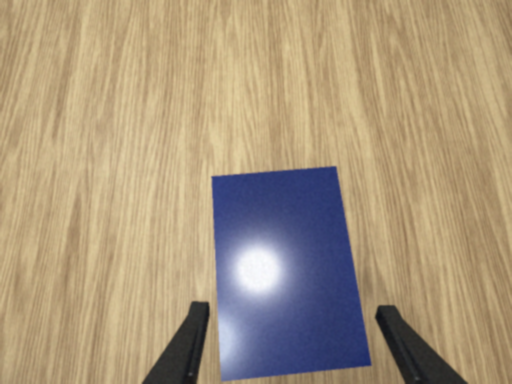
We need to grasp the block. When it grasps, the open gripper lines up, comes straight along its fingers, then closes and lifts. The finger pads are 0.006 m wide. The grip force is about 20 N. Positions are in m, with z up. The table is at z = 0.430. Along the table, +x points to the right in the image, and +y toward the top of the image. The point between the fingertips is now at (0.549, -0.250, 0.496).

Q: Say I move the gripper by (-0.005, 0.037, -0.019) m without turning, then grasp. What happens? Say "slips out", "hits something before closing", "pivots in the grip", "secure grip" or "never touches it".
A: secure grip

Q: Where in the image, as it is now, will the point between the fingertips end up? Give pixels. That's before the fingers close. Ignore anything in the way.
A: (277, 230)

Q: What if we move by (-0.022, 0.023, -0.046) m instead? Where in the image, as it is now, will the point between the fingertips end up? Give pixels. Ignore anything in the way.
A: (246, 259)

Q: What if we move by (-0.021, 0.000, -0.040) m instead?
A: (247, 300)
